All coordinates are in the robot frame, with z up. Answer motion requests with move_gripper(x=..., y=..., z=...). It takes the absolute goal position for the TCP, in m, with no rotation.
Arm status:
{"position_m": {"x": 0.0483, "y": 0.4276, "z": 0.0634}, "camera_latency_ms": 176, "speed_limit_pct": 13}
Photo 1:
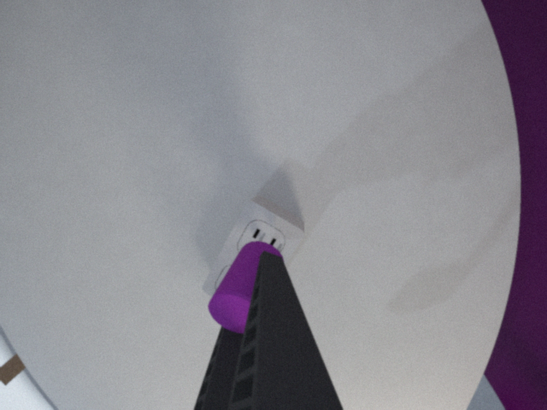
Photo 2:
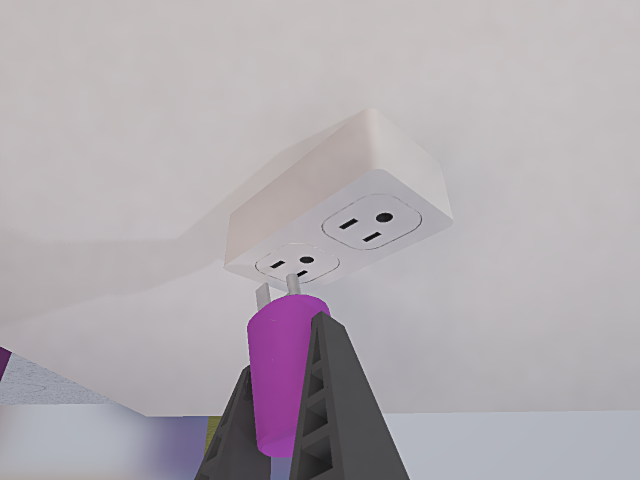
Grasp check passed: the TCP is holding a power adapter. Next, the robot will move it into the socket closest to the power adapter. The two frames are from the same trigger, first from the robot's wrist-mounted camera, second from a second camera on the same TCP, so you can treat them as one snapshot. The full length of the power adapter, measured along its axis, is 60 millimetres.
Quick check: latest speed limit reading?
13%
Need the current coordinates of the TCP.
{"x": 0.0483, "y": 0.4276, "z": 0.0634}
